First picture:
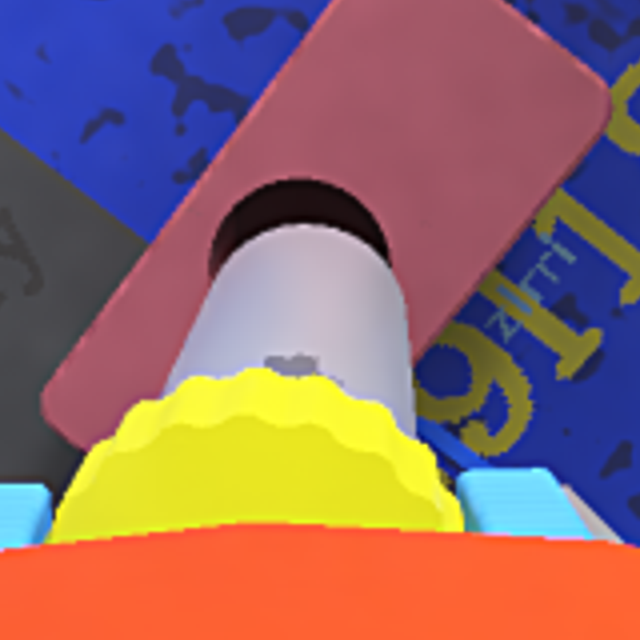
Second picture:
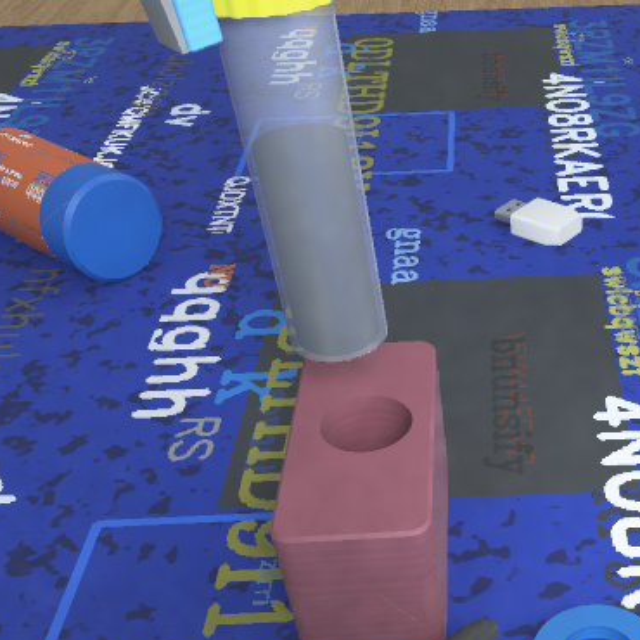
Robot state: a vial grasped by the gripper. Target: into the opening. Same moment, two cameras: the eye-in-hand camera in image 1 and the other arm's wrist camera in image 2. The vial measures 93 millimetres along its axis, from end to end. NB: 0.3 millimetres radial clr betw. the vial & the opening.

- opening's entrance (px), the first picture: (299, 269)
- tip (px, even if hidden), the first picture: (305, 323)
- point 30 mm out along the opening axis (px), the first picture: (287, 309)
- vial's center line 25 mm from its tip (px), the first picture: (296, 375)
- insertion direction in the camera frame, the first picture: [0.09, -0.25, 0.97]
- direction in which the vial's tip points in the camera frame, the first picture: [0.08, -0.28, 0.96]
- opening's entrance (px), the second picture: (366, 423)
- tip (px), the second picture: (340, 338)
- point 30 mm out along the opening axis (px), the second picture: (350, 330)
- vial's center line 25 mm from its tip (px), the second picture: (321, 249)
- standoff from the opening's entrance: 27.3 mm
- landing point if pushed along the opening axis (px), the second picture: (355, 422)
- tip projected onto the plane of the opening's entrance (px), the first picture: (314, 285)
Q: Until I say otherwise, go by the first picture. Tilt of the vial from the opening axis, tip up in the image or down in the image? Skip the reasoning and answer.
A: up
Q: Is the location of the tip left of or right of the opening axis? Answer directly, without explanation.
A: right
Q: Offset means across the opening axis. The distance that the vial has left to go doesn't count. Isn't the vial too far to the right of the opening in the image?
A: Yes
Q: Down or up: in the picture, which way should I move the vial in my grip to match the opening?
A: up
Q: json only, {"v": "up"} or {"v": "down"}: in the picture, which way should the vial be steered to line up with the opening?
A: {"v": "up"}
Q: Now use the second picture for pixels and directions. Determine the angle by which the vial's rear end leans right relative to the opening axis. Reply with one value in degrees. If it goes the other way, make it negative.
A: -1
